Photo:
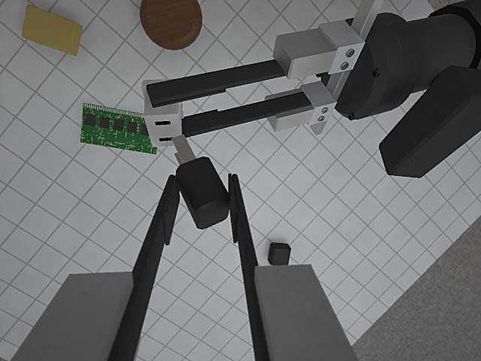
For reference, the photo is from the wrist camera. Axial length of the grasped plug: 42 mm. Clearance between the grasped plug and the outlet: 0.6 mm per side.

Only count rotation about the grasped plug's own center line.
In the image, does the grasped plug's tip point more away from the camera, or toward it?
Away
